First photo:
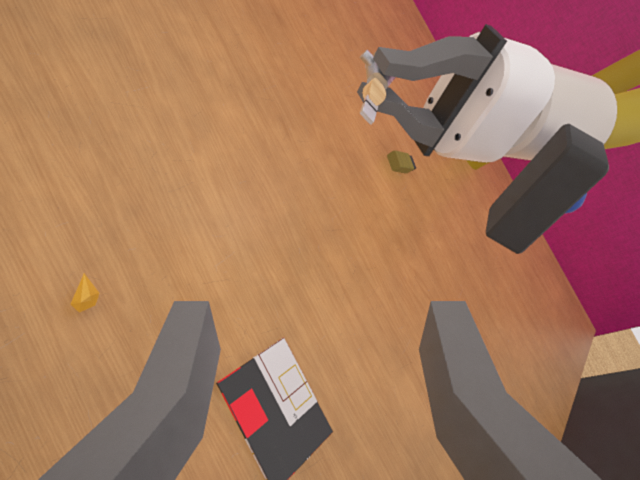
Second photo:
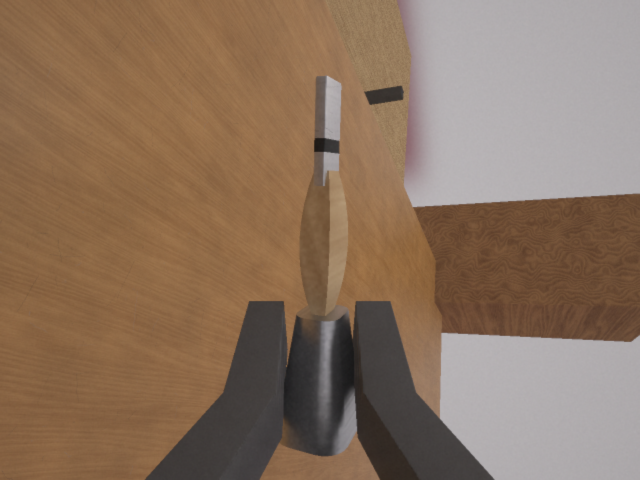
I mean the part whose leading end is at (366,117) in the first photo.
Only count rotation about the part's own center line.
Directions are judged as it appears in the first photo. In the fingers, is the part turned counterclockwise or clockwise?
Clockwise
